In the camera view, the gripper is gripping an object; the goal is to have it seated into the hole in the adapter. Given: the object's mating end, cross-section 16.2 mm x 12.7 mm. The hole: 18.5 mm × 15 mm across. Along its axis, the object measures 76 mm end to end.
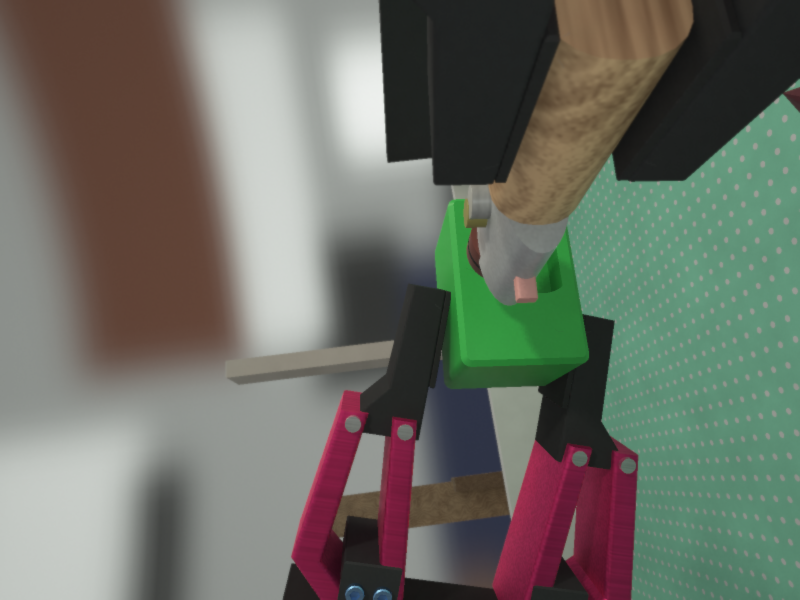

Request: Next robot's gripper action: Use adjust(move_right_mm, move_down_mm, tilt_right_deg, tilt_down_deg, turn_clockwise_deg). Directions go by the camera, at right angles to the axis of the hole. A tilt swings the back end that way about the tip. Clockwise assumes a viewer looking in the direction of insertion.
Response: adjust(14.8, -4.0, 4, -1, -1)
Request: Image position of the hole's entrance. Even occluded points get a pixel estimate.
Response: [538, 262]
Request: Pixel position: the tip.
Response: [497, 255]
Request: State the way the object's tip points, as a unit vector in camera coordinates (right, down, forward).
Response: [0.00, 0.32, 0.95]
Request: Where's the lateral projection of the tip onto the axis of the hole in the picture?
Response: [553, 243]
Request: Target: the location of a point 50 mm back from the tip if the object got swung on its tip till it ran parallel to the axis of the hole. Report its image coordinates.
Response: [569, 126]
